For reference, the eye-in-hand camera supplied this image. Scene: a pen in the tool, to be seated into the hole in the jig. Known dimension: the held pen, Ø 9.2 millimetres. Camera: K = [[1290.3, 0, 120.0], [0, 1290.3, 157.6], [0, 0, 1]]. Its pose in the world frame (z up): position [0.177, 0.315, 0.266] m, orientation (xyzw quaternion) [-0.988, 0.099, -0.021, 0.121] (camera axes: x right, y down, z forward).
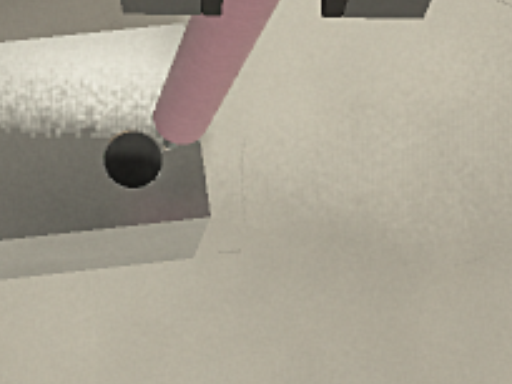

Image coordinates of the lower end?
x=166, y=148

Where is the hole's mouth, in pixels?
x=133, y=159

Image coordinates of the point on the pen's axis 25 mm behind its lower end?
x=185, y=108

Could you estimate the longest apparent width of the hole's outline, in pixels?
58

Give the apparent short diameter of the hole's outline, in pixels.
56

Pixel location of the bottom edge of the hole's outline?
x=133, y=187

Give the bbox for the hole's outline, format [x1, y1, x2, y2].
[104, 131, 162, 187]

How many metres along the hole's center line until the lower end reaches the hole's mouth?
Hard to tell from nearly end-on: about 0.0000 to 0.0180 m. A side view would help.

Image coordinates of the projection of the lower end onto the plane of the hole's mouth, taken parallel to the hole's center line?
x=165, y=152

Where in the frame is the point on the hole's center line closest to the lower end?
x=133, y=156

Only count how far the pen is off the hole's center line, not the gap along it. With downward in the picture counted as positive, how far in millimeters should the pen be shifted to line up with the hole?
+1.4 mm

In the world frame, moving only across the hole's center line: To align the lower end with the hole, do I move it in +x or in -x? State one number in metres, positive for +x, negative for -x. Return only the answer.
-0.0059

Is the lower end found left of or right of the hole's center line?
right

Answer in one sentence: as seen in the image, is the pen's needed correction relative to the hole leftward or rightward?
Its needed correction is leftward.

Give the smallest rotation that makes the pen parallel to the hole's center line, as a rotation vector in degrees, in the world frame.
[-1, -4, 0]

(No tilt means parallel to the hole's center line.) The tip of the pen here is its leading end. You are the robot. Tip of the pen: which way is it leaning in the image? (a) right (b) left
b

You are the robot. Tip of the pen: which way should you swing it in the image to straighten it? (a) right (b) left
a

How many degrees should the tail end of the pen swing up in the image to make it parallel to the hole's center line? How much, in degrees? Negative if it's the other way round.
0
